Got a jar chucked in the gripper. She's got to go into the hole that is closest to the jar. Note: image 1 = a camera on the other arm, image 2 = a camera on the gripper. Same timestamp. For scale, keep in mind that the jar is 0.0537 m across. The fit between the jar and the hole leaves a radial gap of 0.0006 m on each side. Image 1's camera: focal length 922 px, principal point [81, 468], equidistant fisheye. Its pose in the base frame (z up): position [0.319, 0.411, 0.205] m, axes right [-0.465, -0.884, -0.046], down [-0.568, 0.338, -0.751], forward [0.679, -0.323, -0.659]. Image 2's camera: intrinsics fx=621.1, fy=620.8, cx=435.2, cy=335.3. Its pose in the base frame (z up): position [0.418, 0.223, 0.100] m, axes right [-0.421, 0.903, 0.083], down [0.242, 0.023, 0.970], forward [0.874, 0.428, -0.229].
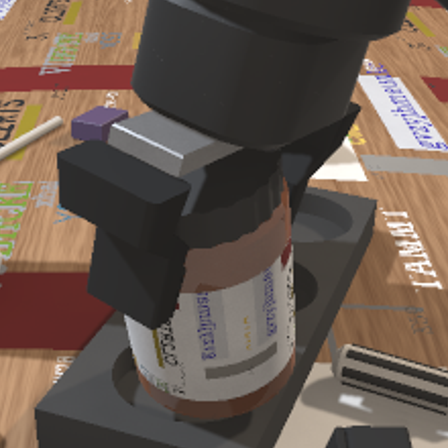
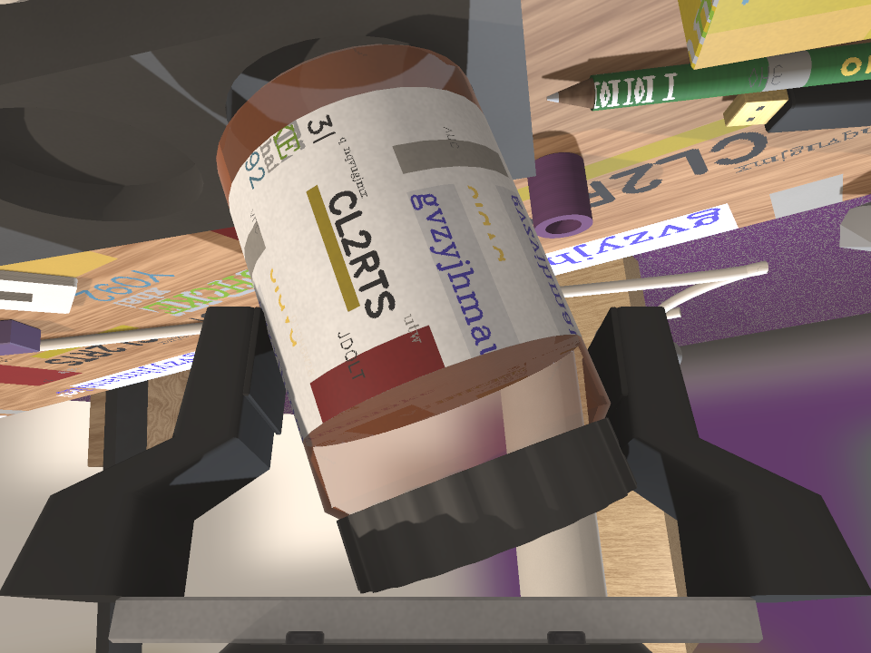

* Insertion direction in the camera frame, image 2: [-0.08, -0.97, 0.23]
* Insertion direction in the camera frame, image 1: [0.05, 0.75, 0.66]
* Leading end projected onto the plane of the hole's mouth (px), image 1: [214, 380]

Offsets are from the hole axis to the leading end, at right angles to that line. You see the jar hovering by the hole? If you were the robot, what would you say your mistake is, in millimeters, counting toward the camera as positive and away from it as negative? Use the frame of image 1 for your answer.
+3.8 mm

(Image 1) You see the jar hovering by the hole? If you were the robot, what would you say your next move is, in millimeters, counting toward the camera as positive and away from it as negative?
-3.8 mm
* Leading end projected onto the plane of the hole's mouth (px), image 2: [345, 97]
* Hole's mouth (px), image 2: [355, 121]
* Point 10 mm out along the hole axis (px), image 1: [191, 349]
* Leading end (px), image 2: [347, 135]
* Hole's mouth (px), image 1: [190, 373]
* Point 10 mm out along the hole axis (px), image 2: [357, 162]
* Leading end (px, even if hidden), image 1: [215, 359]
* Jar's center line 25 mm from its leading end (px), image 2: [387, 241]

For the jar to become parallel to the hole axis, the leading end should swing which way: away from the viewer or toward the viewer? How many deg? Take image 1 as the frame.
Toward, 14 deg

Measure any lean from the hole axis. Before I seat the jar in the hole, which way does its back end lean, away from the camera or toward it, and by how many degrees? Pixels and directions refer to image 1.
Toward the camera, by 14 degrees.
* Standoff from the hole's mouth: 8.9 mm
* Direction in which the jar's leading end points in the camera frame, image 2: [-0.35, -0.91, 0.23]
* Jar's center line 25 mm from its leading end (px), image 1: [209, 307]

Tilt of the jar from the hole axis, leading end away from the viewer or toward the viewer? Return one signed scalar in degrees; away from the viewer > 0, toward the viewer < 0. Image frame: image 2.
+2

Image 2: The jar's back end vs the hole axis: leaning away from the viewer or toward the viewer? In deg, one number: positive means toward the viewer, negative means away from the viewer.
+2
